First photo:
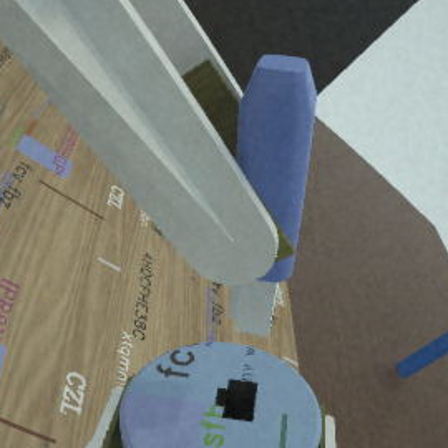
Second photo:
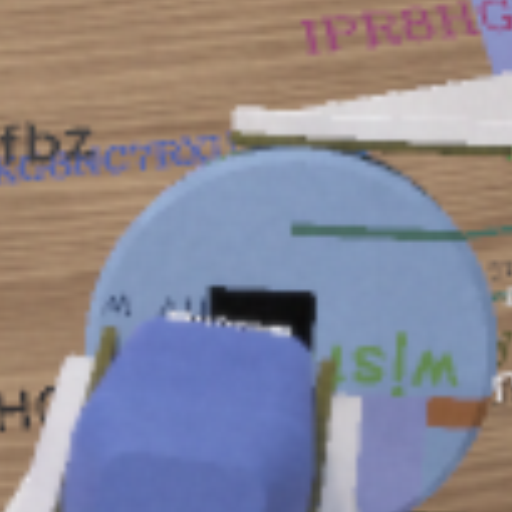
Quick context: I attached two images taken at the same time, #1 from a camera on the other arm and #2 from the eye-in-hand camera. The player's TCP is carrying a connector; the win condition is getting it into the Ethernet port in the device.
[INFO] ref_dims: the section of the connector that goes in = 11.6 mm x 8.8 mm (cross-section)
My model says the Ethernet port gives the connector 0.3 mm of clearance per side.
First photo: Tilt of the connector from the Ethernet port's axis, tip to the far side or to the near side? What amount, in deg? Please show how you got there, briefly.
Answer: Tip at (256, 315)
50 mm back along its center line: (282, 70)
If it were straight, that would be at (286, 70)
The difference has a component of 0.5 px to the near side
At about 1.43 px/mm, that's 0.5 / 1.43 = 0.3 mm
Its tail end leans asin(0.3 / 50) = 0° that way
=> 0°
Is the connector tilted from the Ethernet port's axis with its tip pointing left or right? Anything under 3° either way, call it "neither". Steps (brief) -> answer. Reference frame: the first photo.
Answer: Tip at (256, 315)
50 mm back along its center line: (282, 70)
If it were straight, that would be at (286, 70)
The difference has a component of 3.5 px left
At about 6.45 px/mm, that's 3.5 / 6.45 = 0.5 mm
Its tail end leans asin(0.5 / 50) = 1° that way, so its tip points right
=> neither
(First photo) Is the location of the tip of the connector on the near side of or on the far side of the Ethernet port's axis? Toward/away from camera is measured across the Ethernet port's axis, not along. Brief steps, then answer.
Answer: Tip at (256, 315), Ethernet port at (240, 399)
Gap along the axis ≈ 24.6 mm
Pushed straight in, it lands at (245, 392)
Its miss has a component of 8.0 px to the far side
Scale that way ≈ 3.23 px/mm
Offset = 8.0 / 3.23 = 2.5 mm
=> far side
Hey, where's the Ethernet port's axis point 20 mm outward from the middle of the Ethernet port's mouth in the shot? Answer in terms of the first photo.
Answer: (249, 339)
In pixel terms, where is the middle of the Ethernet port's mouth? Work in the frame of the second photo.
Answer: (261, 320)
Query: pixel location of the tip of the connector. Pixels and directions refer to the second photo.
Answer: (225, 353)
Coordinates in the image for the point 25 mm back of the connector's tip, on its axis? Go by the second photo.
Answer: (207, 415)
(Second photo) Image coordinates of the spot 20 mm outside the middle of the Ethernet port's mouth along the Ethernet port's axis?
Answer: (252, 354)
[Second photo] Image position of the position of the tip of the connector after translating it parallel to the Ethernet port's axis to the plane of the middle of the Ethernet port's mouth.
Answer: (239, 311)
